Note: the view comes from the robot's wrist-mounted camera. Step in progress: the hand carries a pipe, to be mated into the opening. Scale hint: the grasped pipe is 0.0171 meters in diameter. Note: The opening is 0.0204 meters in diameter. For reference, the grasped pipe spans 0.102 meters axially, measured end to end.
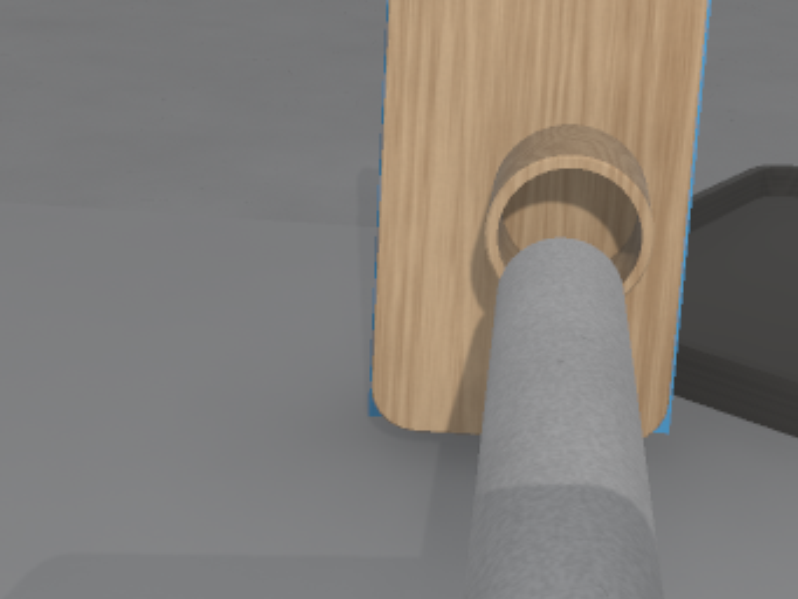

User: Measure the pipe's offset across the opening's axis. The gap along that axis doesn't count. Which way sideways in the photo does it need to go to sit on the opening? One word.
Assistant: right
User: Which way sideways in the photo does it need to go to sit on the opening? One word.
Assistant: right
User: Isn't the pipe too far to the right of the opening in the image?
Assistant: No
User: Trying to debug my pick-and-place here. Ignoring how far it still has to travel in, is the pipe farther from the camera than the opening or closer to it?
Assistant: Farther
